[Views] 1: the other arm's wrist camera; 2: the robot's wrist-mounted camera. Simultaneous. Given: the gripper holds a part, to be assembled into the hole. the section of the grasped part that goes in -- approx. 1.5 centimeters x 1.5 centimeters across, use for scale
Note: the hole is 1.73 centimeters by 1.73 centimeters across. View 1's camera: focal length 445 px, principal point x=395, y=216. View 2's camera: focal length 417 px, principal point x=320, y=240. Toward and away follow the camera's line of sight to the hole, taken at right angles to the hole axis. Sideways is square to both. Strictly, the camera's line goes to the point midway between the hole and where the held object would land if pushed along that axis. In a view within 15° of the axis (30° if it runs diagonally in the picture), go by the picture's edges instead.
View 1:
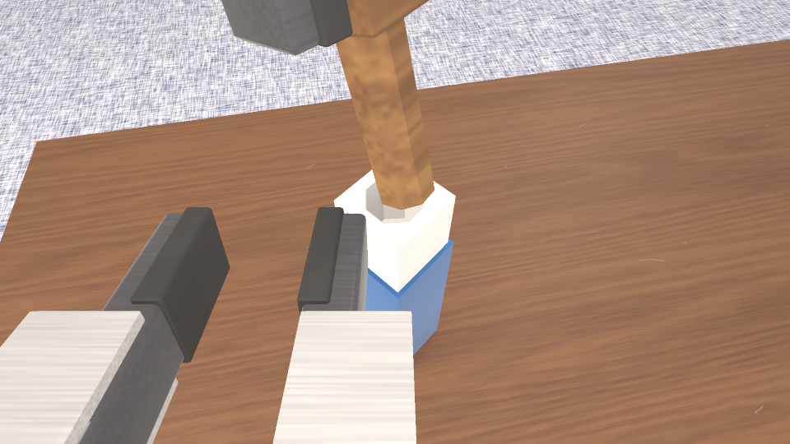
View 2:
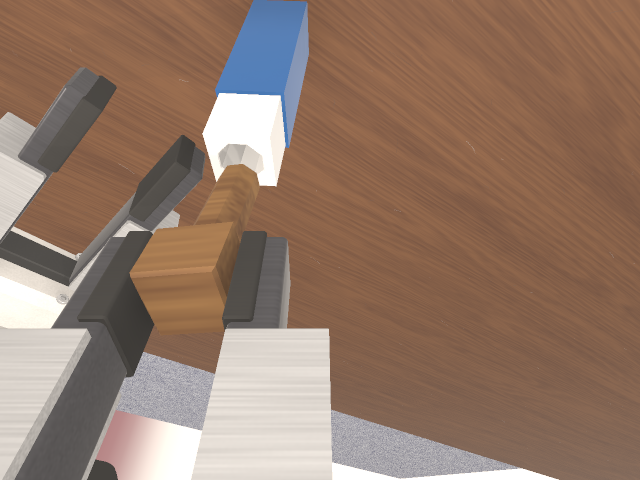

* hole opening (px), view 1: x=394, y=197
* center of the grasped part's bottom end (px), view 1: x=406, y=192
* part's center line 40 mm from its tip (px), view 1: x=374, y=54
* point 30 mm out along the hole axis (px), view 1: x=393, y=121
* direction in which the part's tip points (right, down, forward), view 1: [0.20, 0.73, 0.65]
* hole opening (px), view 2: x=241, y=162
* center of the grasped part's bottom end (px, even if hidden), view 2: x=240, y=181
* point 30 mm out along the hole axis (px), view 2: x=223, y=219
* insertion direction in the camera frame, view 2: [0.09, -0.79, 0.60]
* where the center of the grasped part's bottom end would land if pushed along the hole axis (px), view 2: x=243, y=170
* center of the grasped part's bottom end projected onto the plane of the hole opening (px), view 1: x=406, y=205
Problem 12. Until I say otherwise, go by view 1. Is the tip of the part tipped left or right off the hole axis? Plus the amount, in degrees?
right, 11°
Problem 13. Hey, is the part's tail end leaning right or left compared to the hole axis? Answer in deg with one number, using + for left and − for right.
11
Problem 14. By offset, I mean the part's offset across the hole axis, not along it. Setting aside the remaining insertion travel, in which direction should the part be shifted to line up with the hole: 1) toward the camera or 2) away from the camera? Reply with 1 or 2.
2
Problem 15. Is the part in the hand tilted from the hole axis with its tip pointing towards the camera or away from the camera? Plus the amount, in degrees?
towards, 14°
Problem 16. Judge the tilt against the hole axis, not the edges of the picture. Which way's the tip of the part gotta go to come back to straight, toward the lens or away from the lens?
Away
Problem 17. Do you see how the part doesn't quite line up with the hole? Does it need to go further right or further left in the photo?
It needs to go further left.
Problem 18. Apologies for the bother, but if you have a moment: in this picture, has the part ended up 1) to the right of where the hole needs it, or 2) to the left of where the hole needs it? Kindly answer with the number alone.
1
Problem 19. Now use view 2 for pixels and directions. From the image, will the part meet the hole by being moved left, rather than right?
Yes
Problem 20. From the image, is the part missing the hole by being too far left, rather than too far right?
No
